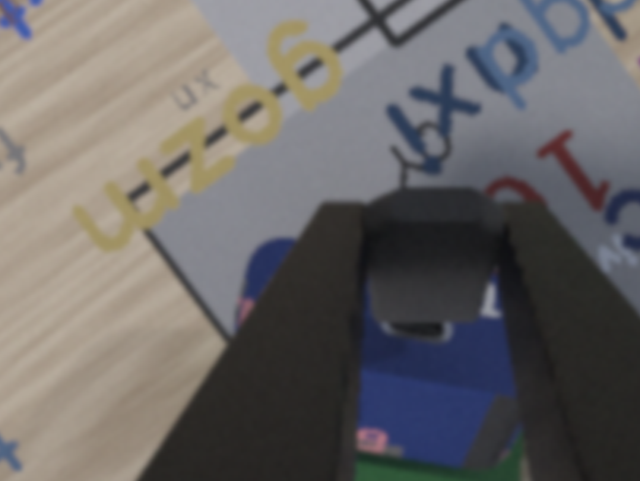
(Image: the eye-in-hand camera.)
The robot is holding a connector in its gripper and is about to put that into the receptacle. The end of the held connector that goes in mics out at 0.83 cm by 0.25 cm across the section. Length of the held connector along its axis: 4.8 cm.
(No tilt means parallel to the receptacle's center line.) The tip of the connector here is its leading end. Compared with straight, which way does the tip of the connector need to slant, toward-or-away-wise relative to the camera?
Toward the camera
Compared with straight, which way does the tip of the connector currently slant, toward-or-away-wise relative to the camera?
Away from the camera
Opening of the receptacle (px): (416, 325)
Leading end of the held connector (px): (424, 314)
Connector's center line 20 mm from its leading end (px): (428, 277)
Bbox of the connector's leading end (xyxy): [395, 305, 453, 323]
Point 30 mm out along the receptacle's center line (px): (449, 215)
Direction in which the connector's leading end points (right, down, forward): [0.00, 0.46, 0.89]
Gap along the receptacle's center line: 3.7 mm
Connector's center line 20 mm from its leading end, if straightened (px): (446, 242)
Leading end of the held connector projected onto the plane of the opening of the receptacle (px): (420, 326)
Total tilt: 15°
